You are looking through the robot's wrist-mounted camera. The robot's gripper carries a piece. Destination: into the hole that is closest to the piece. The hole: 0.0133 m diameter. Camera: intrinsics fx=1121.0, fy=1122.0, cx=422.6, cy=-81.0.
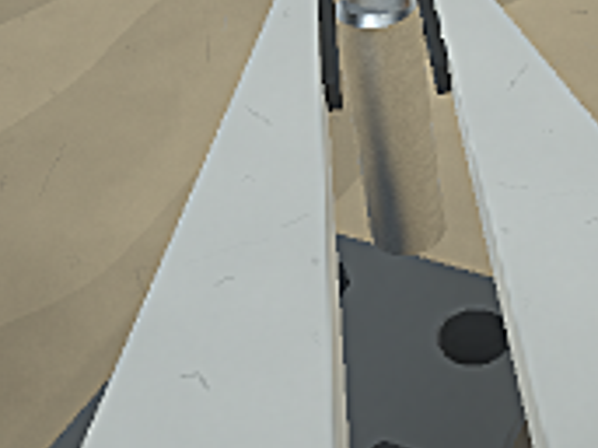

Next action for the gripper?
Move the piece 9.2 mm right and 1.1 mm farther from the camera. Then slide it straight in.

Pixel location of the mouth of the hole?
(474, 334)

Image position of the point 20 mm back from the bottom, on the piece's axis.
(395, 141)

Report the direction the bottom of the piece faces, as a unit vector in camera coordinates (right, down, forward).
[0.10, 0.89, 0.45]

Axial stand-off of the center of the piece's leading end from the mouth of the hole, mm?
26.7 mm

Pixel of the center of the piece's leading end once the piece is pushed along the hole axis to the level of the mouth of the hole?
(425, 345)

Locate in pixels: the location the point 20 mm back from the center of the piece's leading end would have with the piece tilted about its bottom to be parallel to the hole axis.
(395, 141)
